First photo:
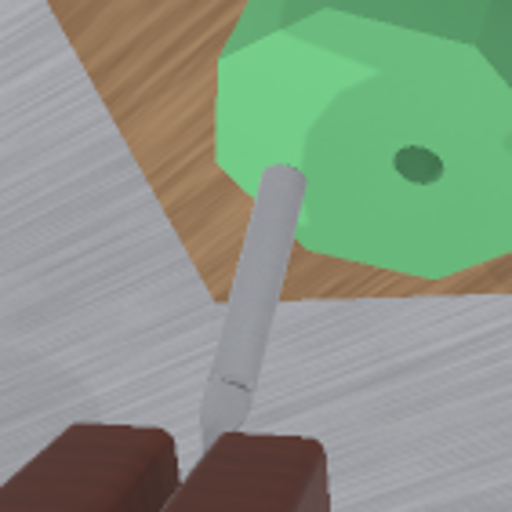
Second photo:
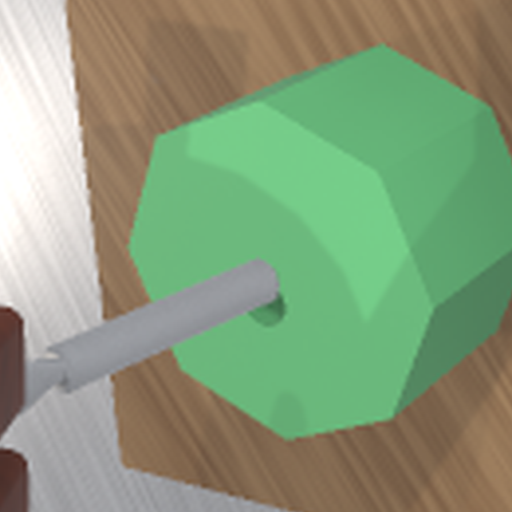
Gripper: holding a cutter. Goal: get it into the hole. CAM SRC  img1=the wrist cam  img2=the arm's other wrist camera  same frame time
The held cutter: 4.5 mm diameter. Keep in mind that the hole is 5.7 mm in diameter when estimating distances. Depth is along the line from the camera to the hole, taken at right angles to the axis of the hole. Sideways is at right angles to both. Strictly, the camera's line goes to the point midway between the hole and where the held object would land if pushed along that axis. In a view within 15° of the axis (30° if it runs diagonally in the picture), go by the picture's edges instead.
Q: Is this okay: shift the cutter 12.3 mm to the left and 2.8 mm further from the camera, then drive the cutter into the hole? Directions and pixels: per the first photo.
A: No. That move goes the wrong way. Swing the cutter's rear end 7 degrees to the left and 10 degrees nearer to the camera, pivoting on its leading end. Move the cutter 12.3 mm to the right and 2.8 mm further from the camera. Then slide it straight in.
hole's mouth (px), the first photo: x=418, y=165
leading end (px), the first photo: x=285, y=174
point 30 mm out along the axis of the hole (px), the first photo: x=347, y=371
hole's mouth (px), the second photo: x=263, y=302
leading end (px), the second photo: x=266, y=278
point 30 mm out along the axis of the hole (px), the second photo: x=73, y=424
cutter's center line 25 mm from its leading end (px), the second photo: x=53, y=372
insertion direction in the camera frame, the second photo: [0.43, -0.32, 0.84]
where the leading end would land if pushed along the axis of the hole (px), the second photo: x=328, y=240
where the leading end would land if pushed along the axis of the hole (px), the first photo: x=315, y=106
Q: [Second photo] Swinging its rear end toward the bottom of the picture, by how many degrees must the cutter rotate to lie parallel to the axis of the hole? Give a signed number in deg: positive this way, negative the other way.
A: 7
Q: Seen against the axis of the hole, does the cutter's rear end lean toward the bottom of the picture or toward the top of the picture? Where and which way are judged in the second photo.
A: up
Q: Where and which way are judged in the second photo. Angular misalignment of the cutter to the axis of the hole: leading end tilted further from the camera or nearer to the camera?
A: nearer
